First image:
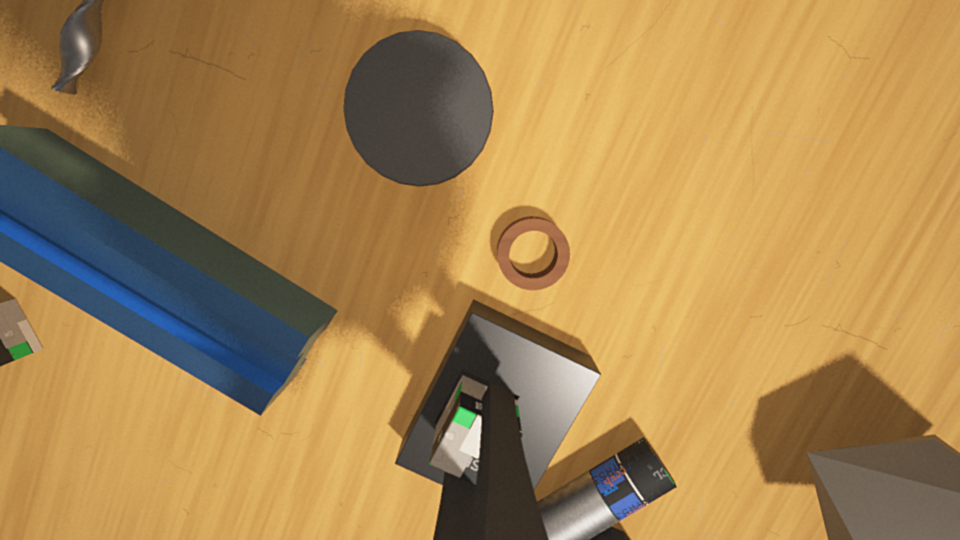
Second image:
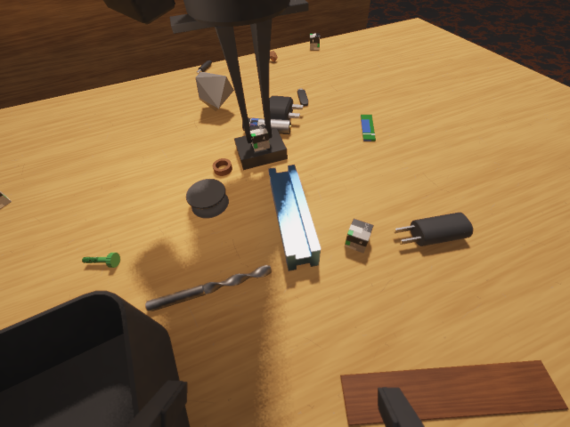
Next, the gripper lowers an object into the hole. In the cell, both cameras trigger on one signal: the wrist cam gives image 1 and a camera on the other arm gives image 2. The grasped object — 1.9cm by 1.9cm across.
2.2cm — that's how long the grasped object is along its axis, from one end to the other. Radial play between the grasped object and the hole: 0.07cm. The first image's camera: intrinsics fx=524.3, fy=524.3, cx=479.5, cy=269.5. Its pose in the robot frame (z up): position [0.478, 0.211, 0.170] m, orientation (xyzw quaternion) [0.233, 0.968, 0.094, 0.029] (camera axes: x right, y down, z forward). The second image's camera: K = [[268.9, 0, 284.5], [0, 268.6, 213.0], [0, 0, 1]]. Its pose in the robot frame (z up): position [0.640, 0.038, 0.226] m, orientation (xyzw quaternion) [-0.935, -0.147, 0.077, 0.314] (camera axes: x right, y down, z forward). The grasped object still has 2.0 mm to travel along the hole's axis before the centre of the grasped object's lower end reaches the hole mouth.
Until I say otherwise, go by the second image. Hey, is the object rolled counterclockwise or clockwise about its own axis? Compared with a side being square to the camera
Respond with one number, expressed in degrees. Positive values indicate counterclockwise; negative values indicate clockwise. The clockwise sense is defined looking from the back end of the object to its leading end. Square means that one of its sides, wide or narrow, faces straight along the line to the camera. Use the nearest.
9
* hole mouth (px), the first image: [476, 409]
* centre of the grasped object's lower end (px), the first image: [476, 412]
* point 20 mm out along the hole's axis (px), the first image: [475, 442]
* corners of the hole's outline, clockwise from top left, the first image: [462, 369], [520, 396], [491, 449], [434, 422]
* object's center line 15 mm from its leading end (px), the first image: [475, 437]
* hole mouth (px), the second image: [260, 146]
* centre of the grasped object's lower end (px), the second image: [260, 145]
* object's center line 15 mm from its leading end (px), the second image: [258, 135]
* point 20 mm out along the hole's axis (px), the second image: [258, 132]
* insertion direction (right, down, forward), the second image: [0.05, 0.61, 0.79]
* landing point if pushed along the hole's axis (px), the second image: [260, 146]
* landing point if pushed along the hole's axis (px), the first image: [476, 409]
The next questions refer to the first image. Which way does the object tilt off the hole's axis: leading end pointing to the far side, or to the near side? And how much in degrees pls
0°
